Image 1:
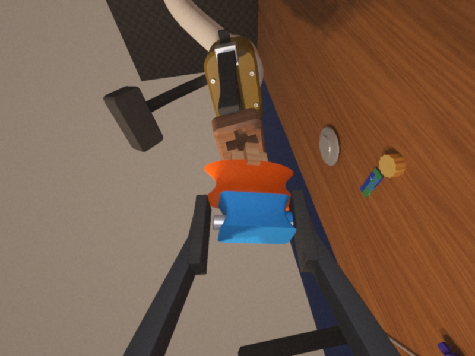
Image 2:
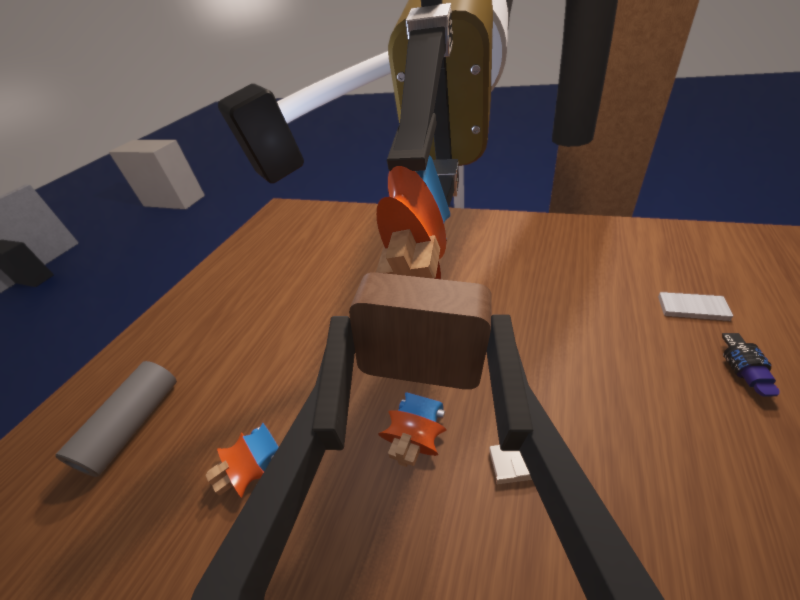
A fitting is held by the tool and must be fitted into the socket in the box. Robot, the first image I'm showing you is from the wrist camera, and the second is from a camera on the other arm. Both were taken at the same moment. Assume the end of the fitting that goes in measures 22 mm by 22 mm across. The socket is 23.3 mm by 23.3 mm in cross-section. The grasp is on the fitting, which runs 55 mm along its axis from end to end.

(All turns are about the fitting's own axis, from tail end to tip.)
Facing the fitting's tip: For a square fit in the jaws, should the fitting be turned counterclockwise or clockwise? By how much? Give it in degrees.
Clockwise, 12 deg
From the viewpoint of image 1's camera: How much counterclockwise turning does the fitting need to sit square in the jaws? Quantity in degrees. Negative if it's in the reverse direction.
12
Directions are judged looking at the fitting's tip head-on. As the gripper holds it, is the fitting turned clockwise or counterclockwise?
Counterclockwise
